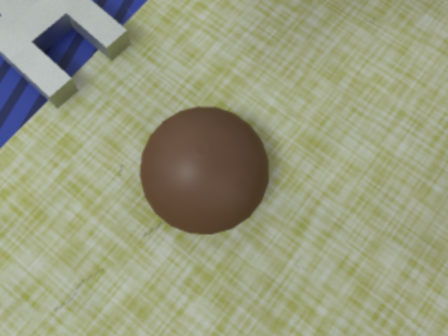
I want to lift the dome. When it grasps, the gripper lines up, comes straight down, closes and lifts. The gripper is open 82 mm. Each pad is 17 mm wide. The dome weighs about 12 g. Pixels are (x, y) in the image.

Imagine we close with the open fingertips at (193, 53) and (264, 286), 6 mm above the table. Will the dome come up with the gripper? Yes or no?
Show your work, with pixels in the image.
Way in: clear.
The fingers overlap it by 15 mm from their tips.
Width at the pads: 39 mm
Once gripped, the pads press on it about 20° from head-on.
Weight: about 12 g
Center of mass: (204, 162), 7 mm horizontally from the middle of where it's gripped
The pads can hold that.
Answer: Yes
